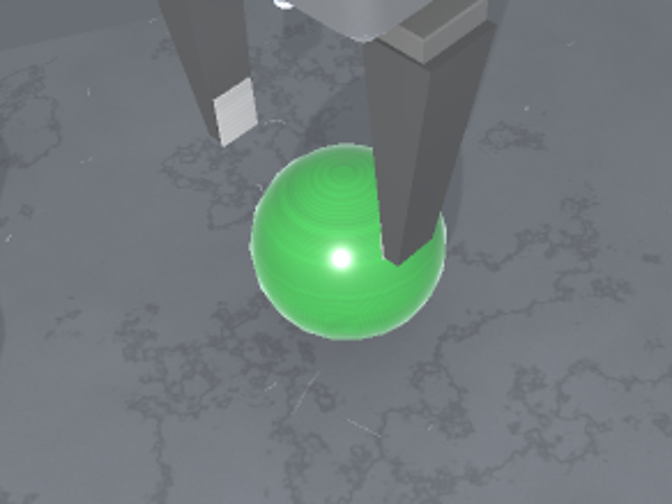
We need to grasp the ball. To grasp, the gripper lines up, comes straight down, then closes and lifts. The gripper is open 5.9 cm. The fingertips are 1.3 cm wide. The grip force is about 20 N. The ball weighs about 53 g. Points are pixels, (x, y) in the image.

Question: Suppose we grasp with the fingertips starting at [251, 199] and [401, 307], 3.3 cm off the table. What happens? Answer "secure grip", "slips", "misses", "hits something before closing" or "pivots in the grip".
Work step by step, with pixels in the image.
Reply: Way in: clear.
The fingers overlap it by 2.2 cm from their tips.
Width at the pads: 5.2 cm
Once gripped, the pads press on it about 15° from head-on.
Weight: about 53 g
Center of mass: [348, 242], 1.0 cm horizontally from the middle of where it's gripped
The pads can hold that.
Answer: secure grip
